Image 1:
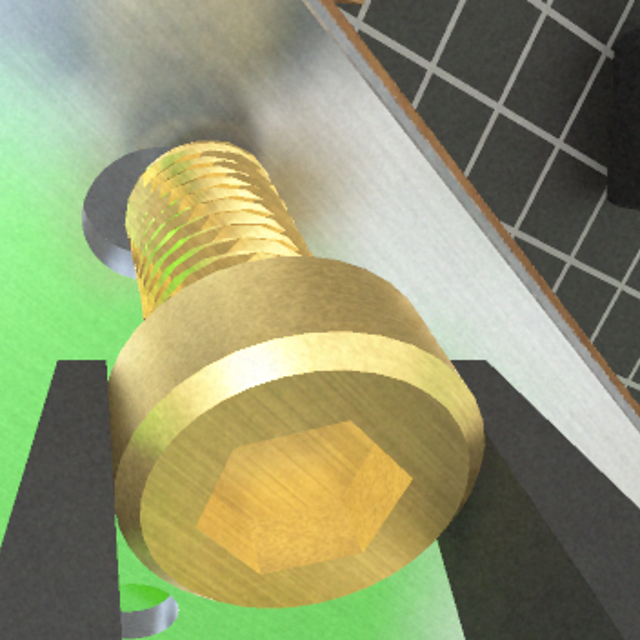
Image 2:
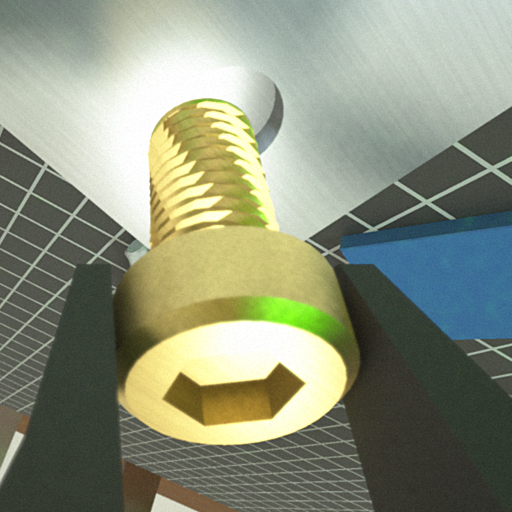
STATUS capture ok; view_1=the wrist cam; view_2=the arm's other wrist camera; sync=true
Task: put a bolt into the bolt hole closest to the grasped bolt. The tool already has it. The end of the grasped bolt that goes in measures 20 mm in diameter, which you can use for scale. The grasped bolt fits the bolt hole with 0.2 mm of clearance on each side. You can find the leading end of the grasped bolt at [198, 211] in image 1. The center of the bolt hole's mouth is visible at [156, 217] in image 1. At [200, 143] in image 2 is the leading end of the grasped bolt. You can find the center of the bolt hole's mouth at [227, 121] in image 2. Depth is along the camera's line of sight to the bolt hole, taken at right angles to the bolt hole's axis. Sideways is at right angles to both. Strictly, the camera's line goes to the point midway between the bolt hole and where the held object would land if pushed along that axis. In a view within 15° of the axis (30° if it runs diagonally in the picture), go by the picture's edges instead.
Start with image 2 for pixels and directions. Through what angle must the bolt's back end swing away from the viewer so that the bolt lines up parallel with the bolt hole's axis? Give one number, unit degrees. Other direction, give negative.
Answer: -3

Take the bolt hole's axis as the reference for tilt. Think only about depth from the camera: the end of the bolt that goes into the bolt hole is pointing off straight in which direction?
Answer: Toward the camera

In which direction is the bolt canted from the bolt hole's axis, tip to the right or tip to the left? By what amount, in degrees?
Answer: 4° right

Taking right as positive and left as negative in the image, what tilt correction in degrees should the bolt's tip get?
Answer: -4°

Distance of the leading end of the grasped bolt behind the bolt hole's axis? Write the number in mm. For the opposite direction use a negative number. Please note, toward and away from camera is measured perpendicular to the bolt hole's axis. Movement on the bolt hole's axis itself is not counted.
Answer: 0

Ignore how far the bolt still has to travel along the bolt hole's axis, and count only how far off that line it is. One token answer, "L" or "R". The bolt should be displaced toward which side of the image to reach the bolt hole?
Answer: R

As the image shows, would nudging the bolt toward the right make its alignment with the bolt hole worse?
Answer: No
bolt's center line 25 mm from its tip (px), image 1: [234, 311]
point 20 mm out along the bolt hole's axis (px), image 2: [248, 178]
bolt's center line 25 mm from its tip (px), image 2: [211, 232]
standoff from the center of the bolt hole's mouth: 3 mm
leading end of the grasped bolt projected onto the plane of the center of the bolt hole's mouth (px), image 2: [197, 135]
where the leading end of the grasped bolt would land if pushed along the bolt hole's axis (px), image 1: [196, 199]
